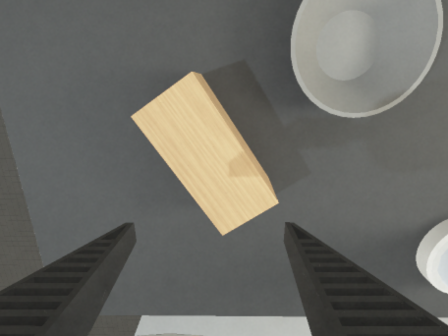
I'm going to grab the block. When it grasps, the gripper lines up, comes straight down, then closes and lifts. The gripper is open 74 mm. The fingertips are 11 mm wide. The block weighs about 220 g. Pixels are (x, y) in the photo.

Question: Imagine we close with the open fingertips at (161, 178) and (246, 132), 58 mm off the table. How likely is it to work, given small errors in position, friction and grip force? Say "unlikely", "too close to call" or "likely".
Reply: too close to call
